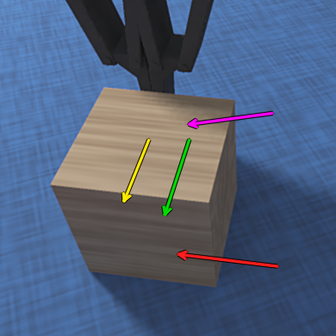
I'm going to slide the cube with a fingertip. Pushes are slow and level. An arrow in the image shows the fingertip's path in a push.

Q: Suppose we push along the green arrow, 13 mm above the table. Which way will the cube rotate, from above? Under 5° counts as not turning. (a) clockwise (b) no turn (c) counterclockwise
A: b
